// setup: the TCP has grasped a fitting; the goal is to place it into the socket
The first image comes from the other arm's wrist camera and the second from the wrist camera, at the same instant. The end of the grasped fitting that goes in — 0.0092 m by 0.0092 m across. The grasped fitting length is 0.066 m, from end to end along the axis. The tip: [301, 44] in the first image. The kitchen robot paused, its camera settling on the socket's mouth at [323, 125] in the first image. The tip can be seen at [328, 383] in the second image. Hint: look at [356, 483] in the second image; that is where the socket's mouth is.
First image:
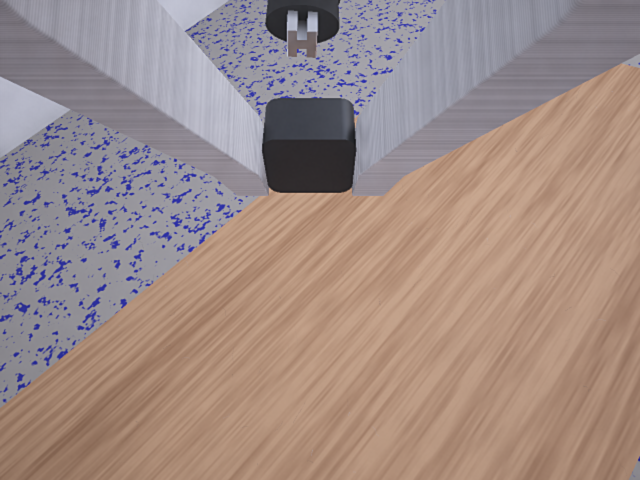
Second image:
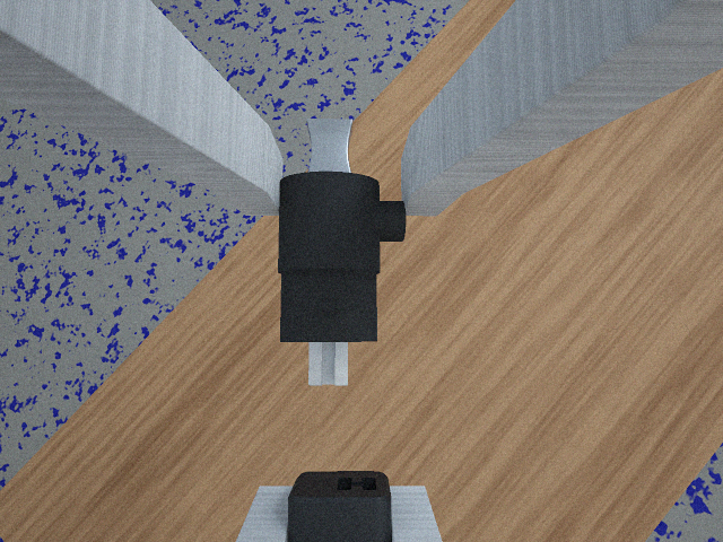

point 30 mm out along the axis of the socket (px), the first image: [323, 59]
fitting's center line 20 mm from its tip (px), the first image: [303, 8]
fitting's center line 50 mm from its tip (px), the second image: [329, 184]
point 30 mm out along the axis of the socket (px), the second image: [356, 363]
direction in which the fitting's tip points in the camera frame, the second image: [0.00, 0.99, -0.14]
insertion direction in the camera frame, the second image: [0.00, 0.99, -0.13]
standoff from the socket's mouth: 26 mm
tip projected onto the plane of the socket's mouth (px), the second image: [327, 495]
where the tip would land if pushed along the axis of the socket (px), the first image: [299, 102]

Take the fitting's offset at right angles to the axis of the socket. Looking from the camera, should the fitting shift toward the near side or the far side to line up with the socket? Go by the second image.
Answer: Far side

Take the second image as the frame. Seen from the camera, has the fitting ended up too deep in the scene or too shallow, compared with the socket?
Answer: Too shallow

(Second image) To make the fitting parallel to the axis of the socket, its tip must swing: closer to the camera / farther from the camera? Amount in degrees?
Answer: farther, 0.9°

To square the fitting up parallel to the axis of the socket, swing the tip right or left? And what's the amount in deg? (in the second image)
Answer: left, 0.1°

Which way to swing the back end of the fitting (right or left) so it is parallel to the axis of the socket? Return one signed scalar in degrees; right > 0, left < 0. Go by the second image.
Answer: +0.1
